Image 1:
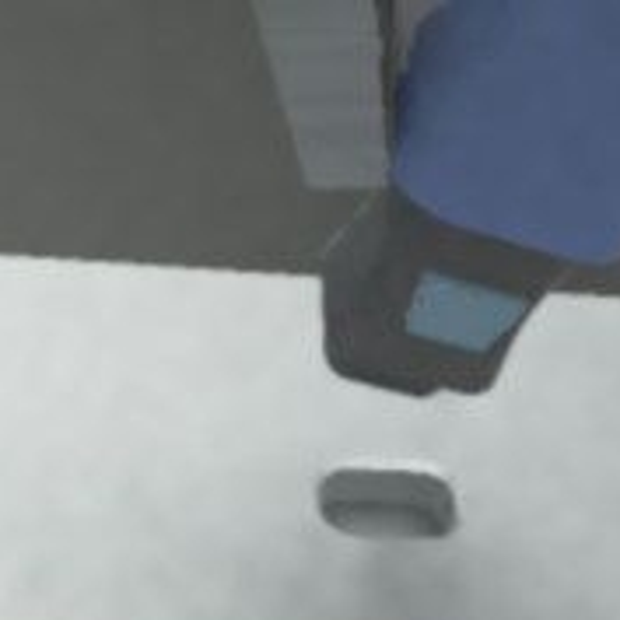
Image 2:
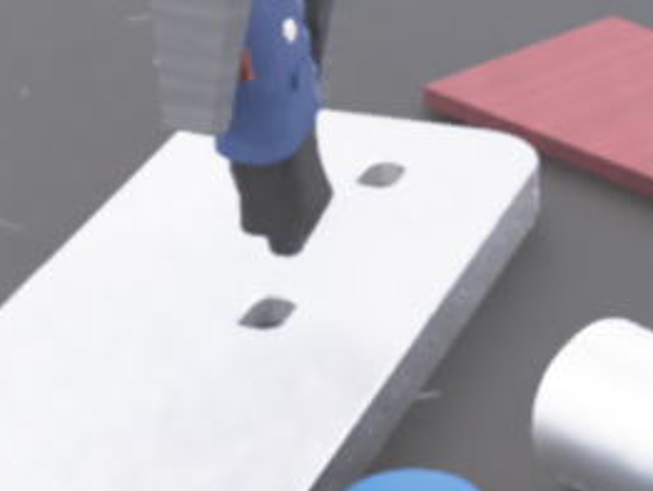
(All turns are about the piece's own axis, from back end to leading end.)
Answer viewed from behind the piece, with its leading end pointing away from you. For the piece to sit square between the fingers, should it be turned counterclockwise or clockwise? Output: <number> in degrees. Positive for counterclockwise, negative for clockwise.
-3
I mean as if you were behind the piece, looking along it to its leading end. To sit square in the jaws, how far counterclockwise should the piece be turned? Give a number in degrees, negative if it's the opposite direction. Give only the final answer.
-3
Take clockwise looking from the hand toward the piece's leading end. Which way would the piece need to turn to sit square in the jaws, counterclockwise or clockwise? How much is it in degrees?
Clockwise, 3 deg
